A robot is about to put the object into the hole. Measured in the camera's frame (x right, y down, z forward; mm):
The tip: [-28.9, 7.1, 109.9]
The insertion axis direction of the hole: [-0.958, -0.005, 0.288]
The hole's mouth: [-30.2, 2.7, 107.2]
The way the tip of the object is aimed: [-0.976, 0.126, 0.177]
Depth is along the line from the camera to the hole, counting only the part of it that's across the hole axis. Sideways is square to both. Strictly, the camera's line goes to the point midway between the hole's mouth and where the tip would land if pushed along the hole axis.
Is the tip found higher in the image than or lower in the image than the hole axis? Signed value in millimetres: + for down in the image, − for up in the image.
4.3
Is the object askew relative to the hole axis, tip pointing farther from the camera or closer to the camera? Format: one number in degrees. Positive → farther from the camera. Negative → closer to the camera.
-6.1
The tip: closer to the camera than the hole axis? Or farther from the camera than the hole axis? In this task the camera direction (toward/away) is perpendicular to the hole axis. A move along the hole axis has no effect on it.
farther
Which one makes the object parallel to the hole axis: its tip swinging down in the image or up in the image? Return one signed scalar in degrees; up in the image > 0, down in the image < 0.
7.9
